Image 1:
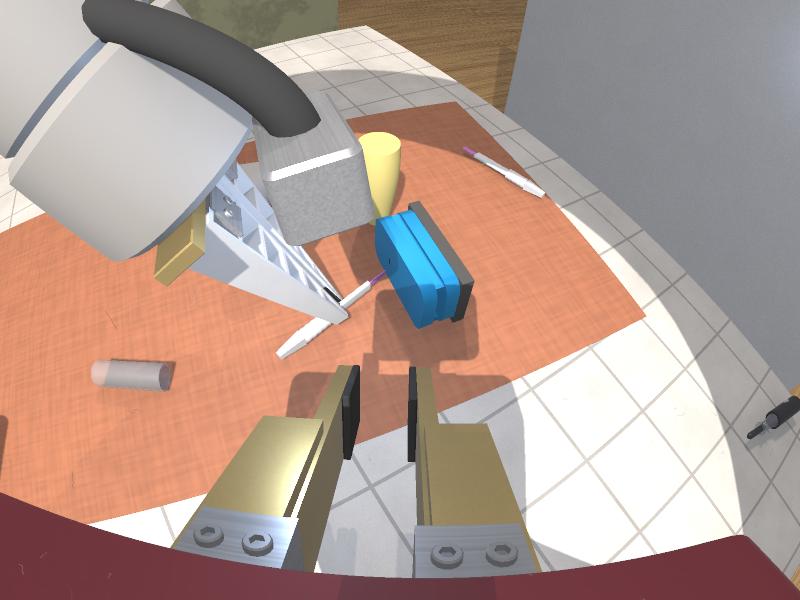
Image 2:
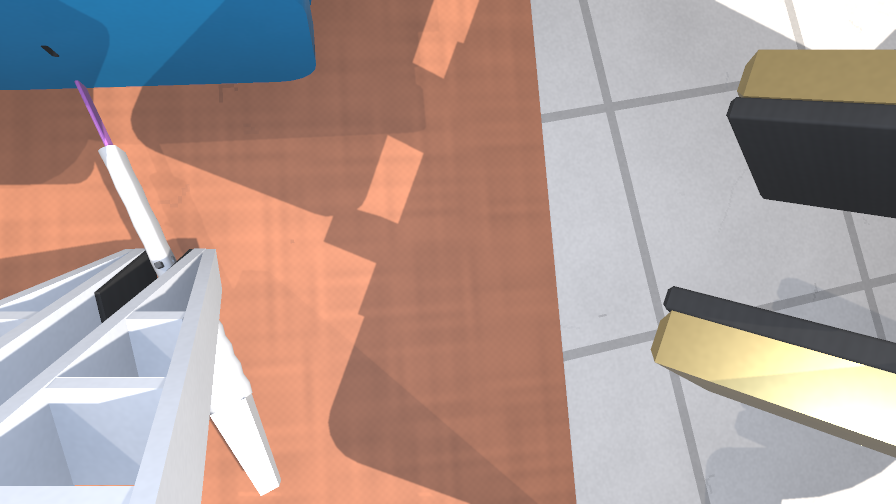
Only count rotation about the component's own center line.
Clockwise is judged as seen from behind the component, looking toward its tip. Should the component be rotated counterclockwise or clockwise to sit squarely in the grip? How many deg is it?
Counterclockwise, 12 degrees

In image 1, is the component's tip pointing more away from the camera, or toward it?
Away

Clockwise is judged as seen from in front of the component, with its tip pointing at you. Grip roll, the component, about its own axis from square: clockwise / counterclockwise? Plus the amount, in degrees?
Counterclockwise, 12 degrees

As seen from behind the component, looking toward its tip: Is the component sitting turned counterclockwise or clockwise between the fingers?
Clockwise
